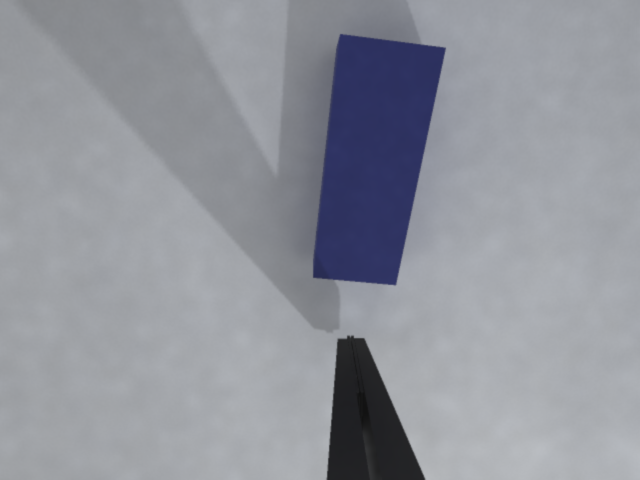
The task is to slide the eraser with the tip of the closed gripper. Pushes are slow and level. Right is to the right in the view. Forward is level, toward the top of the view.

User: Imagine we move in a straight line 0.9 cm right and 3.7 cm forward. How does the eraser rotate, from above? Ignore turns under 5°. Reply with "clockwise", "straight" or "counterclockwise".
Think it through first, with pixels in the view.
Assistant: The push goes from (349, 353) to (386, 246).
In the view, it goes mostly up.
The center of mass is at (367, 172).
The push's line passes right of the center of mass.
Pushing up, right of the center of mass, turns it counterclockwise.
Answer: counterclockwise

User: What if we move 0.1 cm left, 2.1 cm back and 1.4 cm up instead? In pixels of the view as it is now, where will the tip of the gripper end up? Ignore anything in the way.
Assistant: (348, 440)

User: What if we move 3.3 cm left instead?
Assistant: (245, 354)

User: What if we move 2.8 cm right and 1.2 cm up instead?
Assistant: (450, 380)
